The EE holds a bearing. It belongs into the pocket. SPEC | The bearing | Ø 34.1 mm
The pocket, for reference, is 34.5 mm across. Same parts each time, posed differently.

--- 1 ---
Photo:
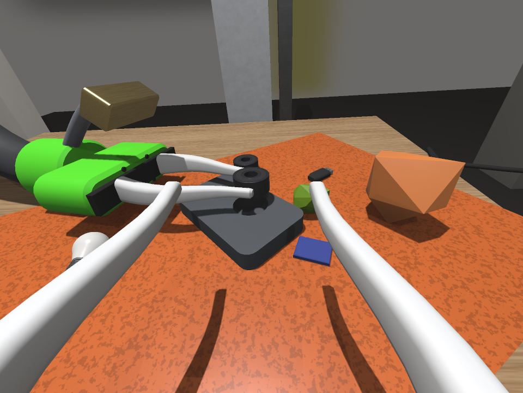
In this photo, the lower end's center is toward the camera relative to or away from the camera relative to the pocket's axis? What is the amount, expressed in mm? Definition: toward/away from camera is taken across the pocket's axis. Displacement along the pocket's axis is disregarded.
Away, 5.8 mm
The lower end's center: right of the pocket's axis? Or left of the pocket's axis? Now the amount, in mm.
Right, 3.1 mm
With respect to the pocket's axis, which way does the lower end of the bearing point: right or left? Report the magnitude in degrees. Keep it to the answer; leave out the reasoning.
Left, 2 degrees
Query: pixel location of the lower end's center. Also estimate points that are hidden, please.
[252, 189]
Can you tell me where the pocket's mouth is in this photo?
[250, 204]
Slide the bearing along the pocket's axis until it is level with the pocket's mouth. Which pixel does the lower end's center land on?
[253, 200]
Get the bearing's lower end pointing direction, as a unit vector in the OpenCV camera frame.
[0.04, 0.87, 0.50]

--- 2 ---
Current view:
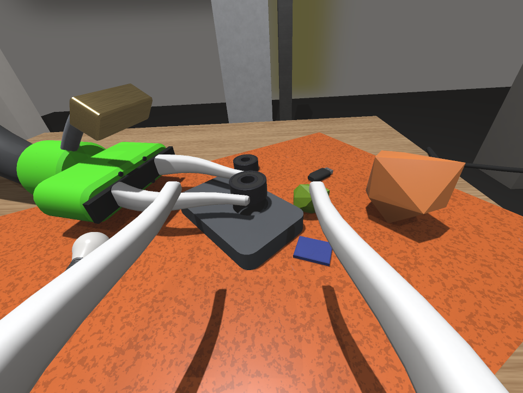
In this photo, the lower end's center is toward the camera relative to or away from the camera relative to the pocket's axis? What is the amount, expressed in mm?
0.0 mm
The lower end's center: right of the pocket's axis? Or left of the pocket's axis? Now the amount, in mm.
0.0 mm
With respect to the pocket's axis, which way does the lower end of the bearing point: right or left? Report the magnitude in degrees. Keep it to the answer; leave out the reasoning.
0 degrees
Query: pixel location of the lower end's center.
[249, 194]
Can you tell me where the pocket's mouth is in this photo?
[250, 204]
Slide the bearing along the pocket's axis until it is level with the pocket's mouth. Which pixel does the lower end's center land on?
[250, 204]
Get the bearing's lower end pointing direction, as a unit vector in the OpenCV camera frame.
[0.06, 0.83, 0.56]

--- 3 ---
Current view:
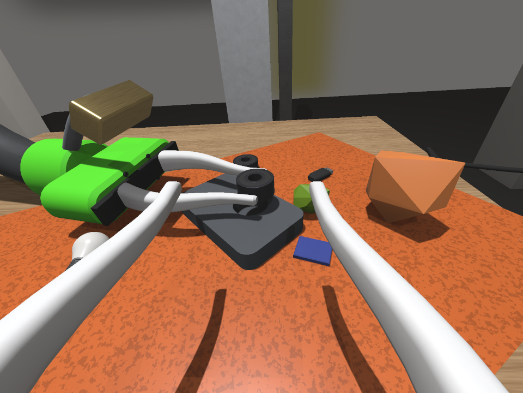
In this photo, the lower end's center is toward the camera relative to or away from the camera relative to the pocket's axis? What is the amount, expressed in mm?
Toward, 2.2 mm
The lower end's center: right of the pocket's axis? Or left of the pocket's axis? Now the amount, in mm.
Right, 6.6 mm
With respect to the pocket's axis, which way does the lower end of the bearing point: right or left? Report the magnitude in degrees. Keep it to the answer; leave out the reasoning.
0 degrees
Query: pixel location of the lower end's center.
[256, 192]
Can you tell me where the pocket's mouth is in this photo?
[250, 204]
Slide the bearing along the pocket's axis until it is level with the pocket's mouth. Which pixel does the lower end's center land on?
[257, 204]
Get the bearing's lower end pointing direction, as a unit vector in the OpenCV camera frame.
[0.06, 0.83, 0.56]

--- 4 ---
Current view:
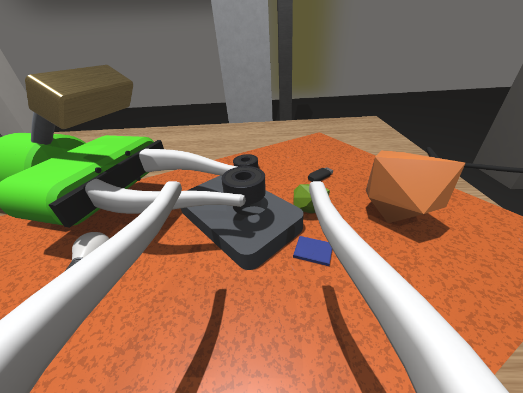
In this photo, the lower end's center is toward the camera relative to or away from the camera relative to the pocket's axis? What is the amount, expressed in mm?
Toward, 21.9 mm
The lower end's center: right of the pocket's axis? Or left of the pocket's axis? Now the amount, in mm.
Left, 3.7 mm
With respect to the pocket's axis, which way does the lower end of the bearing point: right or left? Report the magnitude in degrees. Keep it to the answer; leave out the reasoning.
Left, 2 degrees
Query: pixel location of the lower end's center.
[244, 192]
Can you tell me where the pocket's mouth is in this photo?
[250, 204]
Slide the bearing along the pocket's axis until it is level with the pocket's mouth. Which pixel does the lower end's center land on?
[248, 219]
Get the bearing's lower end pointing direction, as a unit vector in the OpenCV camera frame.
[0.03, 0.83, 0.55]
